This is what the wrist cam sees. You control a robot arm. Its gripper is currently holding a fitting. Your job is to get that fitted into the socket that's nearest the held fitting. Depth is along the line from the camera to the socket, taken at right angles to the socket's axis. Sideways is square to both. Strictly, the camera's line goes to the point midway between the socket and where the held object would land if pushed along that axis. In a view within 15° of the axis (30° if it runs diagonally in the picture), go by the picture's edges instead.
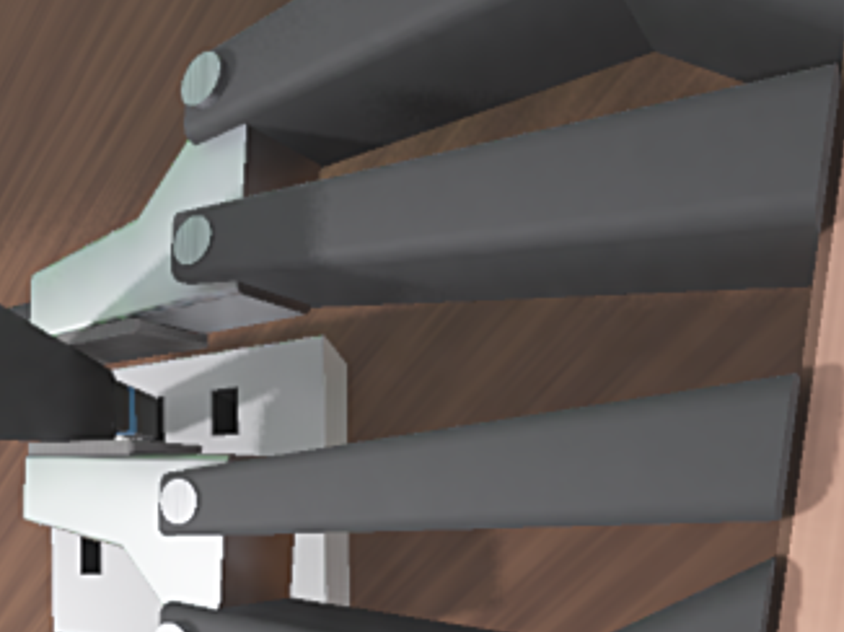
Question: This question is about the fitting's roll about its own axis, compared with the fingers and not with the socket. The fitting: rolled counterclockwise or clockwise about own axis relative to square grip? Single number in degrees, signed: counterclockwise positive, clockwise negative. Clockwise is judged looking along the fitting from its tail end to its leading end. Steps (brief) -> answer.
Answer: Across its leading end, its midline runs from (145, 397) to (146, 439)
Square in the fingers, that would run from (147, 397) to (145, 439)
So it's rolled about 5° counterclockwise
Answer: +5
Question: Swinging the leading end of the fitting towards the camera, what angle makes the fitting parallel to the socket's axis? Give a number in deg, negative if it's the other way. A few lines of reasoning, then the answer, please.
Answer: Leading end at (146, 418)
30 mm back along its center line: (77, 396)
If it were straight, that would be at (58, 391)
The difference has a component of 19.6 px closer to the camera
At about 6.27 px/mm, that's 19.6 / 6.27 = 3.1 mm
Its tail end leans asin(3.1 / 30) = 6° that way, so its leading end points farther from the camera
Answer: +6
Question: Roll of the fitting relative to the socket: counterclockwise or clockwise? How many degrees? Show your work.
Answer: Across its leading end, its midline runs from (145, 397) to (146, 439)
Matched to the socket, that would run from (145, 397) to (146, 439)
So it's rolled about 0°
Answer: 0 degrees
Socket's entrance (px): (152, 420)
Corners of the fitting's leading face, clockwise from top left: (135, 399), (156, 396), (157, 438), (136, 440)
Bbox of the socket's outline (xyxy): [140, 396, 164, 442]
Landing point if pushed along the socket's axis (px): (152, 420)
